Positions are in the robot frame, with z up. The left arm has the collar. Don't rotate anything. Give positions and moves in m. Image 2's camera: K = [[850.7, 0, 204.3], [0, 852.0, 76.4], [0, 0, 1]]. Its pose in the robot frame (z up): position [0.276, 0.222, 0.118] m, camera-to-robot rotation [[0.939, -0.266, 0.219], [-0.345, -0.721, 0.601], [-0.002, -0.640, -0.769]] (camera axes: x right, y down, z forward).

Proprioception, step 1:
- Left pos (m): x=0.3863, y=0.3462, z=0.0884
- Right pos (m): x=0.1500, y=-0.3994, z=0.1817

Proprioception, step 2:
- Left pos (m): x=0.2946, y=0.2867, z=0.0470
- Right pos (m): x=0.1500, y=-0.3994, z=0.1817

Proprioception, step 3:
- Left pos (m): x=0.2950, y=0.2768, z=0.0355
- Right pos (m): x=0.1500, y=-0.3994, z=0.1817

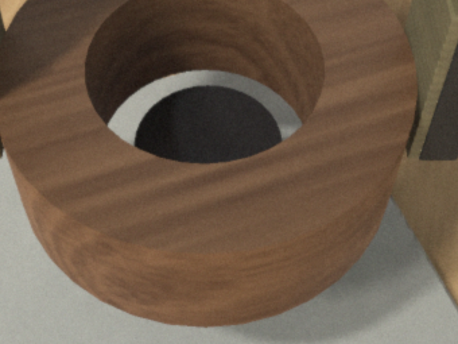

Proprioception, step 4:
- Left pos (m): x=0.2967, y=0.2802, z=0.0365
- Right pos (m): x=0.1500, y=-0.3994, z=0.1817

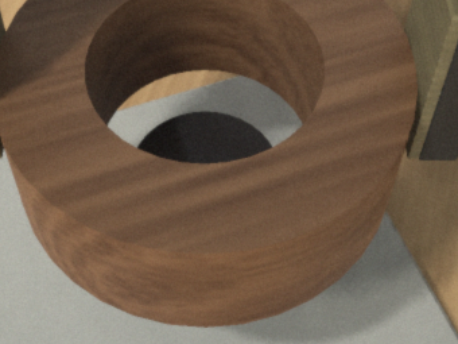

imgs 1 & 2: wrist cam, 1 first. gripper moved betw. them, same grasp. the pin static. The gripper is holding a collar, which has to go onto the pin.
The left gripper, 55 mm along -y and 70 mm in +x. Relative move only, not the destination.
x=0.0700, y=-0.0550, z=0.0000
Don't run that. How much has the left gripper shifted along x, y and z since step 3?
x=0.0017, y=0.0034, z=0.0010
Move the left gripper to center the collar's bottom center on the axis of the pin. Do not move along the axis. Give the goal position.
x=0.2962, y=0.2790, z=0.0365
